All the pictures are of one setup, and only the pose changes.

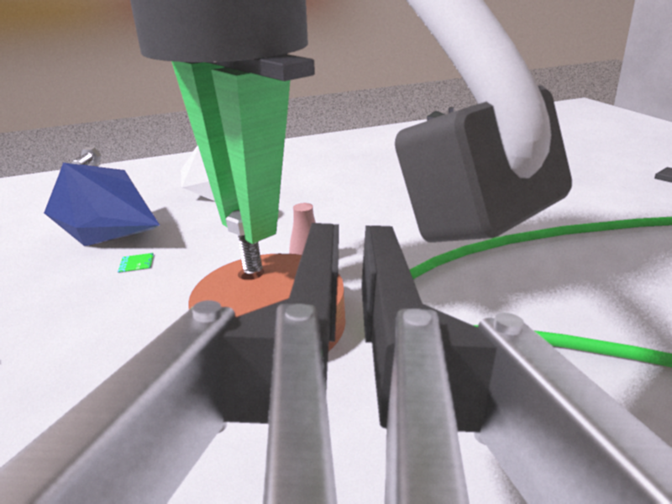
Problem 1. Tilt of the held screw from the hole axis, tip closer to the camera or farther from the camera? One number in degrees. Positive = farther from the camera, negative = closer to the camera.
-2
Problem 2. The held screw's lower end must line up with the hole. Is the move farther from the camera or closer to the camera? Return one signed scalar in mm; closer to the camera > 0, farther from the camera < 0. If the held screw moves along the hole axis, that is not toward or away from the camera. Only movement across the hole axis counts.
+0.9
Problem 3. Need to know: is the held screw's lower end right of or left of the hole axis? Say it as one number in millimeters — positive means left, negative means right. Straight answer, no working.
-1.4
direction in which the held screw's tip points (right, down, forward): [0.07, 0.89, 0.46]

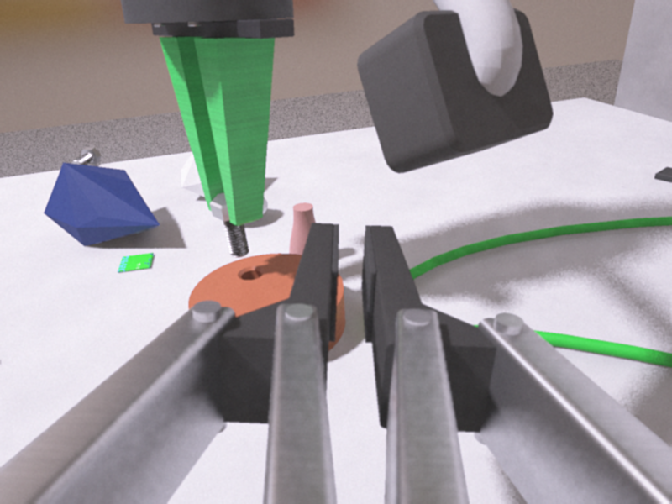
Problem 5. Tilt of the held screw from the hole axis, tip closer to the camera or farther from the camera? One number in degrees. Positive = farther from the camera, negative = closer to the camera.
+4
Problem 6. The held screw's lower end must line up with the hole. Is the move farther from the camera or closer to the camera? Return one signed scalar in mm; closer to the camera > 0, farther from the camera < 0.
+1.4
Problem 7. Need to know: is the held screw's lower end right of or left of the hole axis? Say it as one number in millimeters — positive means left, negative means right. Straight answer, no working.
+3.9
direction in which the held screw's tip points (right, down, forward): [0.08, 0.84, 0.54]

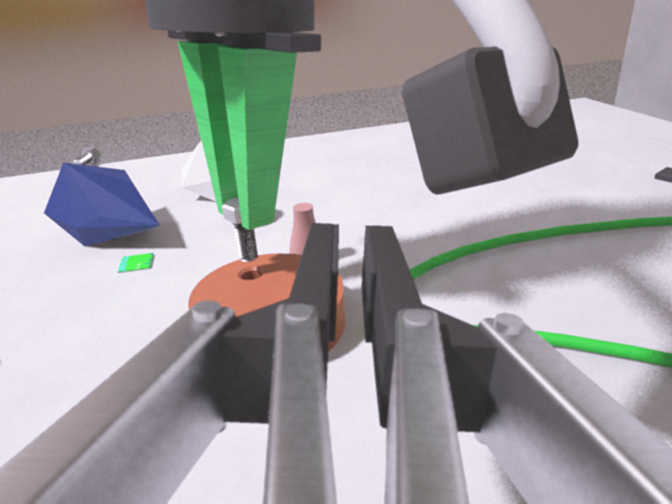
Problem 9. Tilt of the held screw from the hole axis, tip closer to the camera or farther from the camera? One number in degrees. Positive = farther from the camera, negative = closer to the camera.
0
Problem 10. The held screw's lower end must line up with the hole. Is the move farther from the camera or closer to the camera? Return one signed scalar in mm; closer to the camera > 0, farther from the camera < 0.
+1.6
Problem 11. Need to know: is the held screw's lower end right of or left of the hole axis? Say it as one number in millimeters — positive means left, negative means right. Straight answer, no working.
-0.2
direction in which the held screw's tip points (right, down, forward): [0.05, 0.88, 0.48]

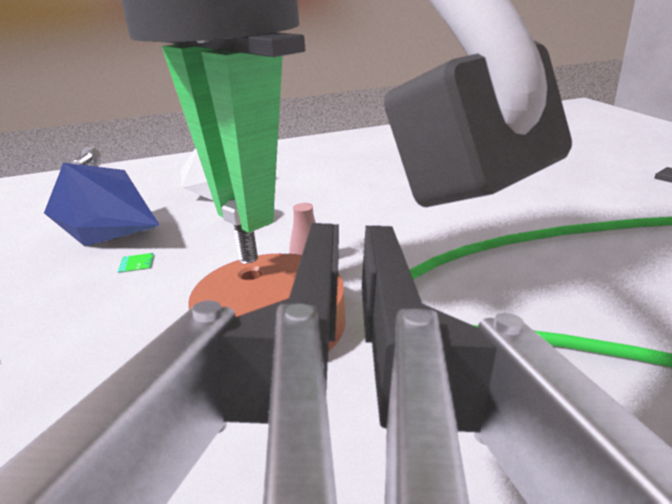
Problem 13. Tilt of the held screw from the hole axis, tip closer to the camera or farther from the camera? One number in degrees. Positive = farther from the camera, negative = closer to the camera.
0
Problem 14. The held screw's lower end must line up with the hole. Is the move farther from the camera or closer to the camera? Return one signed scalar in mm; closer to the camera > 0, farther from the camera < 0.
0.0
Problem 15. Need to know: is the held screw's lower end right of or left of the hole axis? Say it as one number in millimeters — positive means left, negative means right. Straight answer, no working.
0.0
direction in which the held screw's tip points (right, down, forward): [0.05, 0.88, 0.48]

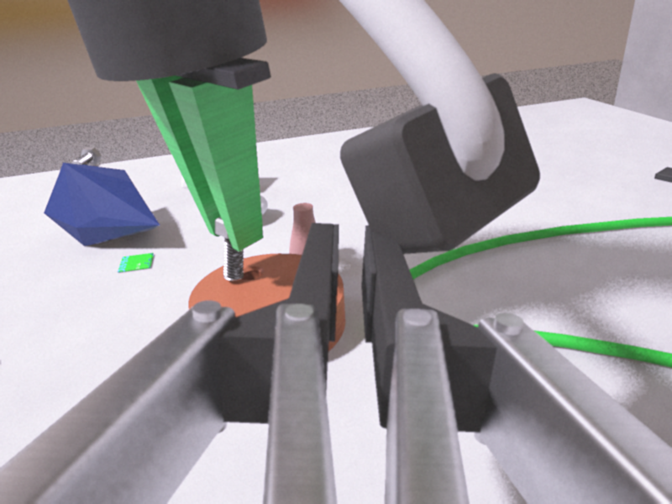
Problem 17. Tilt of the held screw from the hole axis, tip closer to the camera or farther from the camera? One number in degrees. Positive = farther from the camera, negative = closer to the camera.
-6
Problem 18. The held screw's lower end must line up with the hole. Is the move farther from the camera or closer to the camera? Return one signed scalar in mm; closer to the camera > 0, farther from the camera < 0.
-4.5
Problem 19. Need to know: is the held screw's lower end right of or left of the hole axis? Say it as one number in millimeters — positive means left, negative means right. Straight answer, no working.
+8.9
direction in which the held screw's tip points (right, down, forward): [-0.08, 0.93, 0.35]

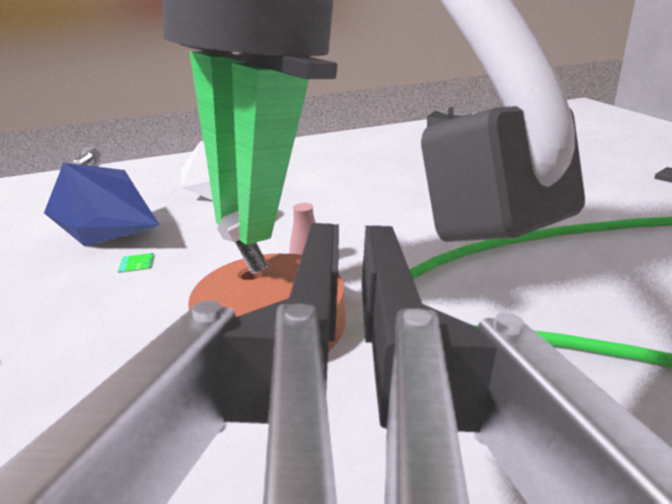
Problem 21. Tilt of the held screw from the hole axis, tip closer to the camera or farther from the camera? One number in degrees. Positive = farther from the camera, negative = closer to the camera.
+3
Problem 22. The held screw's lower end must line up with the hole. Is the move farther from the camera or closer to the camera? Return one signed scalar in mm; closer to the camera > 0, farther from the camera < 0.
-1.3
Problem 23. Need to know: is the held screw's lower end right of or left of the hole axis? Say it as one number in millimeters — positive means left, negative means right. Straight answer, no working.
-4.5
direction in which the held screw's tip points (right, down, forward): [0.33, 0.77, 0.54]

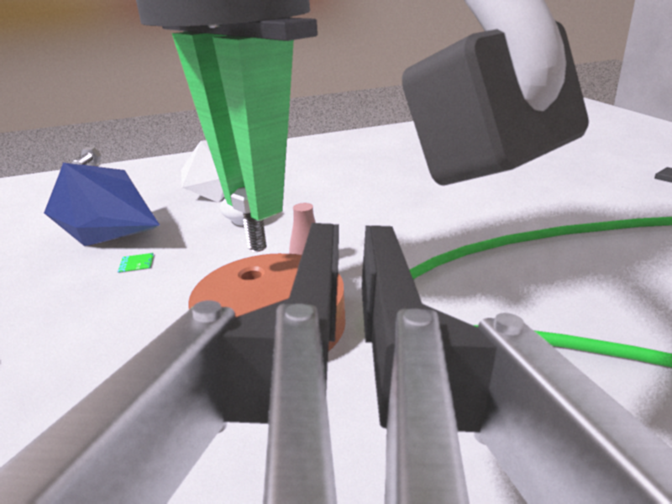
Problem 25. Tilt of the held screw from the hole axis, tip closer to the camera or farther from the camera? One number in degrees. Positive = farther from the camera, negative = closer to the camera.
0
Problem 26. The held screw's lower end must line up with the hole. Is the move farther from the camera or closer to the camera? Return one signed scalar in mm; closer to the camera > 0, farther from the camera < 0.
+1.7
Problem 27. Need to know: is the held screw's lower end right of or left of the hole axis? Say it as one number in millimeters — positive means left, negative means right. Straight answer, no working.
-5.1
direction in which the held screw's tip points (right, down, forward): [0.05, 0.88, 0.48]

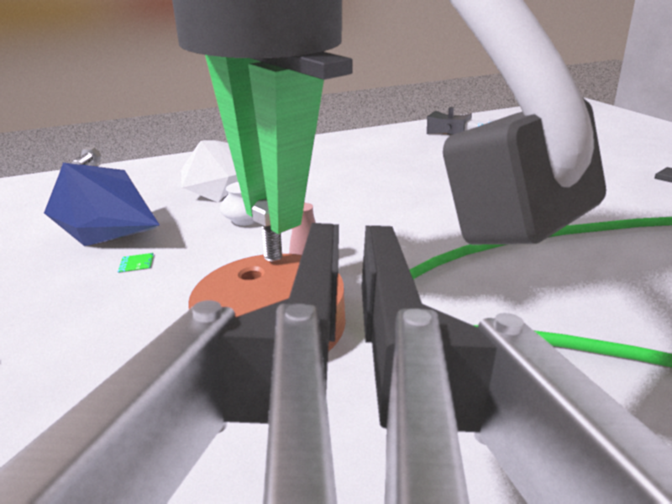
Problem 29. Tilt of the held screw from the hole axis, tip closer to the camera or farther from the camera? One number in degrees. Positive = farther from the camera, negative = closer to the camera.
+4
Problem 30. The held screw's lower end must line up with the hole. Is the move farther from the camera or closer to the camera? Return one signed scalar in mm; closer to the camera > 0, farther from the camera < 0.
+8.8
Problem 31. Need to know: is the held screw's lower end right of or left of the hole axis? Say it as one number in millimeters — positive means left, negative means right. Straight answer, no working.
-12.6
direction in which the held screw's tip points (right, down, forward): [-0.01, 0.85, 0.53]
